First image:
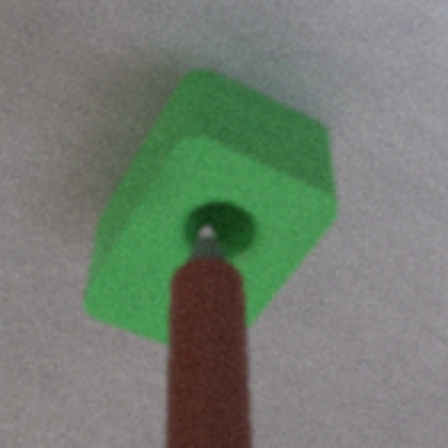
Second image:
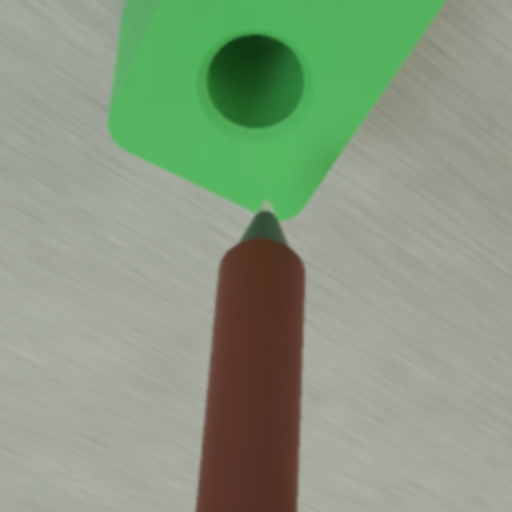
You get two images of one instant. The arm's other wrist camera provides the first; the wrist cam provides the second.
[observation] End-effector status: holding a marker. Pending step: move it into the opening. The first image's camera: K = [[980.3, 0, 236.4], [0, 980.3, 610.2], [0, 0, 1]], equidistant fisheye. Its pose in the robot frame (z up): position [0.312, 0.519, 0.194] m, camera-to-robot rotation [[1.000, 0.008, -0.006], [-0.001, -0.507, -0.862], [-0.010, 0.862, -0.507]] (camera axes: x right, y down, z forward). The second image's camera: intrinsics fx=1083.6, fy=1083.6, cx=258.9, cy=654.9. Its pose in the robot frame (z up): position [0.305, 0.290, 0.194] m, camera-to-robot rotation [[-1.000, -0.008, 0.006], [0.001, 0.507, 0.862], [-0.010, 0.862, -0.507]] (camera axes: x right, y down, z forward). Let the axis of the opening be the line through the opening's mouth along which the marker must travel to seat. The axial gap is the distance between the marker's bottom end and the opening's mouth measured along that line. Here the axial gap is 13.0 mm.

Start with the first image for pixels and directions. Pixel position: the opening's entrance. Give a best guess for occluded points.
[219, 235]

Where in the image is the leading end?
[206, 230]

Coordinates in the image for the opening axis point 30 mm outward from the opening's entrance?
[215, 332]

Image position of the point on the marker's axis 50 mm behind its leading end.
[208, 424]

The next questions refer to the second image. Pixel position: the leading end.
[266, 204]

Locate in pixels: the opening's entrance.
[255, 88]

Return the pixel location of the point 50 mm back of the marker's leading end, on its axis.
[251, 439]

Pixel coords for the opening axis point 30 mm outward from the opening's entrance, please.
[253, 212]

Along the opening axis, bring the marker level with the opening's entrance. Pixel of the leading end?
[267, 153]

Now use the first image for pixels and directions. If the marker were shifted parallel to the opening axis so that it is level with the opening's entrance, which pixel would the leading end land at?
[208, 191]

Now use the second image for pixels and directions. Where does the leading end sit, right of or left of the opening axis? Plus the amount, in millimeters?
Right, 2.0 mm

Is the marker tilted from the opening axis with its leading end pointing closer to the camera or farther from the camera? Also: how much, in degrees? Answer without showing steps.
0 degrees

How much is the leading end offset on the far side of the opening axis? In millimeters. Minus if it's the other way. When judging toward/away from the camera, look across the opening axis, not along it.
11.3

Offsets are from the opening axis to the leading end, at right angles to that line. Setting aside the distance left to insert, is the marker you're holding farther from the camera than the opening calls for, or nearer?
Farther

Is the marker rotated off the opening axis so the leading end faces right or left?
Right

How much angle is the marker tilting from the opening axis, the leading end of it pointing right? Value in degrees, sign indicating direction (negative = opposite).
2

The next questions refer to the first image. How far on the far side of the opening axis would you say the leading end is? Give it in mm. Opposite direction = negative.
-11.3

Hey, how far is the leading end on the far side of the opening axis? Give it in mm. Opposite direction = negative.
-11.3
